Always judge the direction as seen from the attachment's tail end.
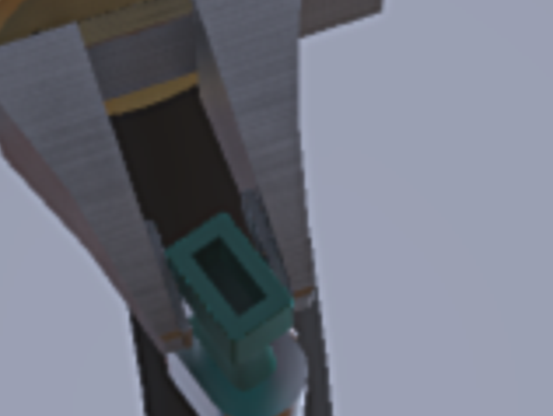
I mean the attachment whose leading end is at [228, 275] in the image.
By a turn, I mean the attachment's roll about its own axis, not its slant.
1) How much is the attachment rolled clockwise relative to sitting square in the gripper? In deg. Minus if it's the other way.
+16.8
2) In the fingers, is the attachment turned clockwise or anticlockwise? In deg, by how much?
clockwise, 16.8°
